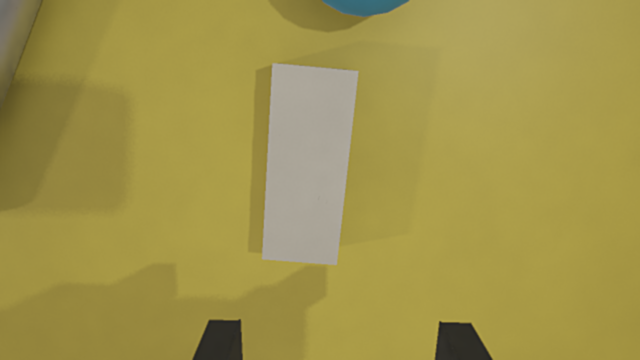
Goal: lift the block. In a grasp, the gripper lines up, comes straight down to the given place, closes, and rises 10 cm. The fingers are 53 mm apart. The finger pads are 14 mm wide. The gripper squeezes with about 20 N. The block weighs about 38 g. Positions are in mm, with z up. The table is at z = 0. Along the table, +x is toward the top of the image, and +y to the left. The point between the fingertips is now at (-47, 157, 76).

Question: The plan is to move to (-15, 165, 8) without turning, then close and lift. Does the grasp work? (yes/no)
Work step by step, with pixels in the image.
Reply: Open fingertips: (247, 165) and (375, 167)
Their height above the table: 8 mm
Way in: clear.
The fingers overlap it by 8 mm from their tips.
Width at the pads: 31 mm
Once gripped, the pads press on it head-on.
Weight: about 38 g
Center of mass: (307, 166), 1 mm horizontally from the middle of where it's gripped
The pads can hold that.
Answer: yes
